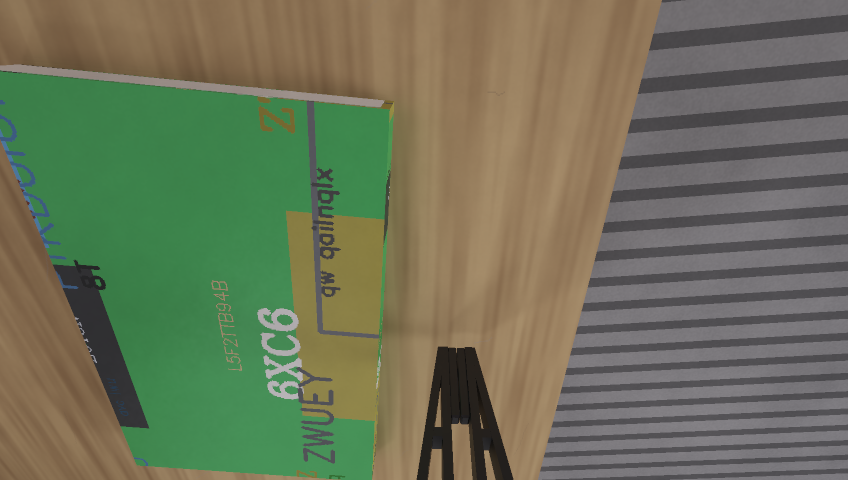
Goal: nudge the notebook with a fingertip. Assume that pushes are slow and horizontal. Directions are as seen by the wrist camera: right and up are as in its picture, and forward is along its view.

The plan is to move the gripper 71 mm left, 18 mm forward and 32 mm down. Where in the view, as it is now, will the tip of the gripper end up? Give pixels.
(254, 424)

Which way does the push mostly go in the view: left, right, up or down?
left

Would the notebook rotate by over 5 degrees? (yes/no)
yes
